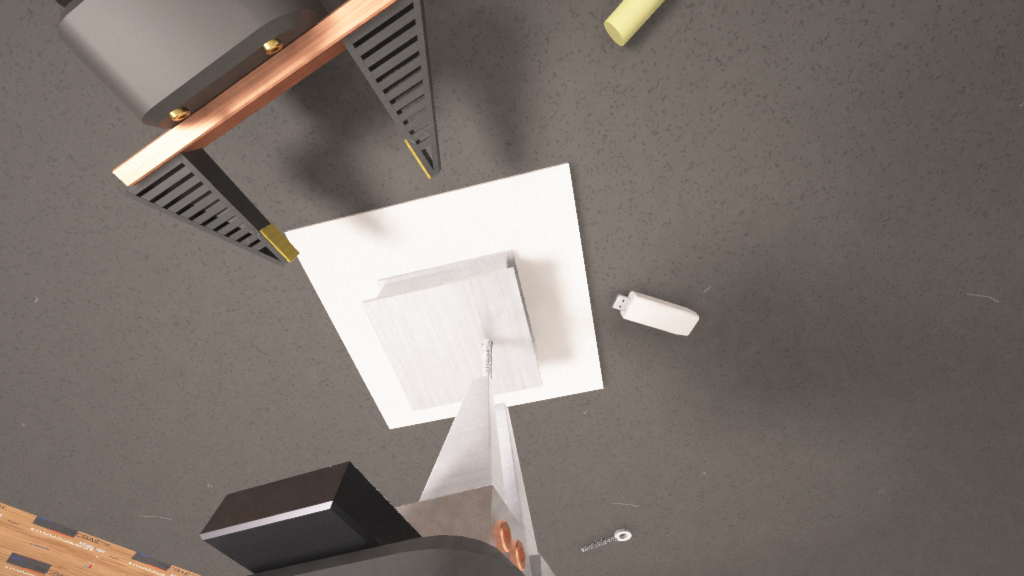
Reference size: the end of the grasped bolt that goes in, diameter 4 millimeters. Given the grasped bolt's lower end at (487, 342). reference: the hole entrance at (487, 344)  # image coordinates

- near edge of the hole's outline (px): (488, 339)
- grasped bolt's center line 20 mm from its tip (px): (487, 368)
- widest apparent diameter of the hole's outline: 11 px
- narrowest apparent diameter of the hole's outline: 9 px
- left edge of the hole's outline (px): (482, 344)
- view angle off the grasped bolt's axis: 32.2°
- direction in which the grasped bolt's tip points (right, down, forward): [-0.05, -0.40, 0.91]
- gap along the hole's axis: 2.1 mm
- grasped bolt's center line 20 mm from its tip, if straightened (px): (485, 370)
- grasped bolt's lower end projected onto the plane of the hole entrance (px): (487, 339)
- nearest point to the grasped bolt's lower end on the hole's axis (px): (487, 347)
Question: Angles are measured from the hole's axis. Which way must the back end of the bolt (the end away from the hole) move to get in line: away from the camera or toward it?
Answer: Away from the camera
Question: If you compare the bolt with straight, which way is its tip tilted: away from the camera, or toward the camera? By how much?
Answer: Away from the camera, 3.0 degrees
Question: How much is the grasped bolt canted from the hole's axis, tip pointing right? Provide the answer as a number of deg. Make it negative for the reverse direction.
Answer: -1.2
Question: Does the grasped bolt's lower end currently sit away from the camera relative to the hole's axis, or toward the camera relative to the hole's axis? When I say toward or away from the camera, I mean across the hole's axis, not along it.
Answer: toward
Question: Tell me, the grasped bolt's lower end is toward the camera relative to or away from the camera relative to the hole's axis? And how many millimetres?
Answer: toward, 2.7 mm
